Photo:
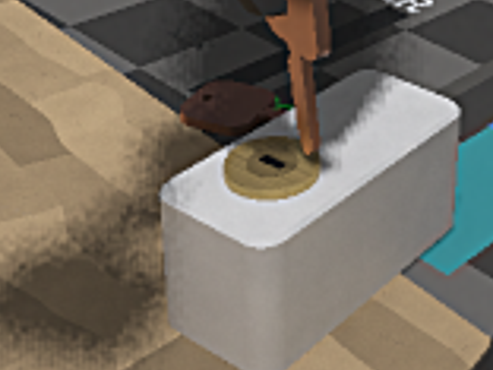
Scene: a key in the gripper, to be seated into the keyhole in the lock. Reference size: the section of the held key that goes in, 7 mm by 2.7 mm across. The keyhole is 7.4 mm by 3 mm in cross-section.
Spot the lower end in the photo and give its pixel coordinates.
[310, 150]
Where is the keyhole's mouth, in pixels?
[272, 162]
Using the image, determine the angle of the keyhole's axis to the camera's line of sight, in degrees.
56
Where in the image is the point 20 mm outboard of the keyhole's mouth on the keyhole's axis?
[271, 93]
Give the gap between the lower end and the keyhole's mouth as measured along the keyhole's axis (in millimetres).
3.3
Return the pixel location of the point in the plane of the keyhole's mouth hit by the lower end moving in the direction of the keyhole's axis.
[310, 162]
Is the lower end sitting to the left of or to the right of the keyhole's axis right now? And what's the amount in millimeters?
9.4 mm right
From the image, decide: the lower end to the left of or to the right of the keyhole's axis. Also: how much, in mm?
9.4 mm right
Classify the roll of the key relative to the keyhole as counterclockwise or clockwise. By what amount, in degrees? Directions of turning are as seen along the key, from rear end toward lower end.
Unclear from this view: somewhere between 32 degrees clockwise and 15 degrees counterclockwise. A closer look or another angle would help.
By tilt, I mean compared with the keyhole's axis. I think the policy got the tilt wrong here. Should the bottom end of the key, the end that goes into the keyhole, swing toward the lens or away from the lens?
toward
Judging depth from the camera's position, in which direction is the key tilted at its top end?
Toward the camera's position
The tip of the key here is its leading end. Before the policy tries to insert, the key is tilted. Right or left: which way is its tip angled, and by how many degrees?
Right, 5 degrees
